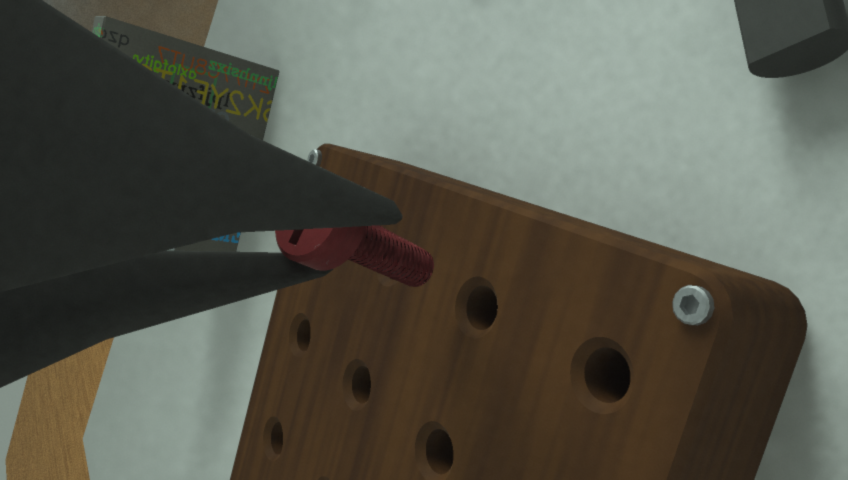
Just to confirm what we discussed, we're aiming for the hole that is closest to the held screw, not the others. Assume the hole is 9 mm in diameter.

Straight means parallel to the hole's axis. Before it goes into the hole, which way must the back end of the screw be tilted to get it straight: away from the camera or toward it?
The back end must be tilted 16° away from the camera.

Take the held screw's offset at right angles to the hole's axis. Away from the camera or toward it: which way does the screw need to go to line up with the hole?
toward

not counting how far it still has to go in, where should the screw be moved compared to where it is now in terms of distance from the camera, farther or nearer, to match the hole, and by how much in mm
nearer, 6 mm

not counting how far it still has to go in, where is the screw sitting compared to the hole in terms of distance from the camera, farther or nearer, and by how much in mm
farther, 6 mm

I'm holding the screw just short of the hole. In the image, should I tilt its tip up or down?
Up

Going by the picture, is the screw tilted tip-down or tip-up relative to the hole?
tip-down

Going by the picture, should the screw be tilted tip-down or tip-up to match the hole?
tip-up

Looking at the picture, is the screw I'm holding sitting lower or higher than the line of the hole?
higher

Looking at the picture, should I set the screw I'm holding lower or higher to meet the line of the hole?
lower

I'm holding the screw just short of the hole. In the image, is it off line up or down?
up
